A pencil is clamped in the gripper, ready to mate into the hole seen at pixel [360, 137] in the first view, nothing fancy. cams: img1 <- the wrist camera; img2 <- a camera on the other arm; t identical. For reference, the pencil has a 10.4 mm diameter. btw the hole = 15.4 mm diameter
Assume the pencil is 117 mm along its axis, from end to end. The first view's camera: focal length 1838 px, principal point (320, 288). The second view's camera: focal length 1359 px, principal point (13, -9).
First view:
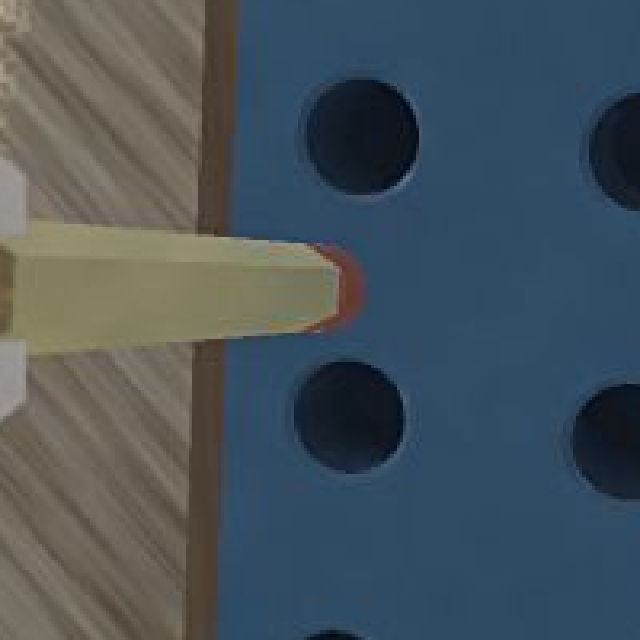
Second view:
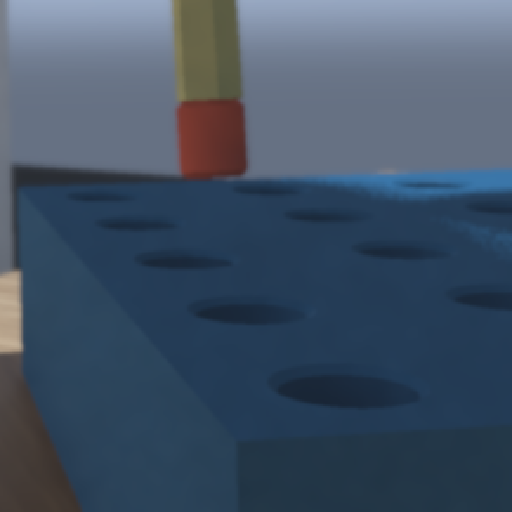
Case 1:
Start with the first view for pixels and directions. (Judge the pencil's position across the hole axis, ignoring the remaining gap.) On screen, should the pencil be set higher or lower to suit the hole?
higher
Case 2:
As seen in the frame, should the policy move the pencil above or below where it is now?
Above
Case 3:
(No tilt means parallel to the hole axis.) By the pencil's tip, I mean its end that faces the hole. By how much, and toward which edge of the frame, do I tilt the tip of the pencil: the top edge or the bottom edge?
6° toward the top edge
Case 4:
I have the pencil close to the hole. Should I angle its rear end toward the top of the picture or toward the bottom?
Bottom
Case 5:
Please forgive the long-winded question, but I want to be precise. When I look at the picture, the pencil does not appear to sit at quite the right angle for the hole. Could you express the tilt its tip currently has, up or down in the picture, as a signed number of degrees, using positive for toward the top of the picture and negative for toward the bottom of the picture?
-6°
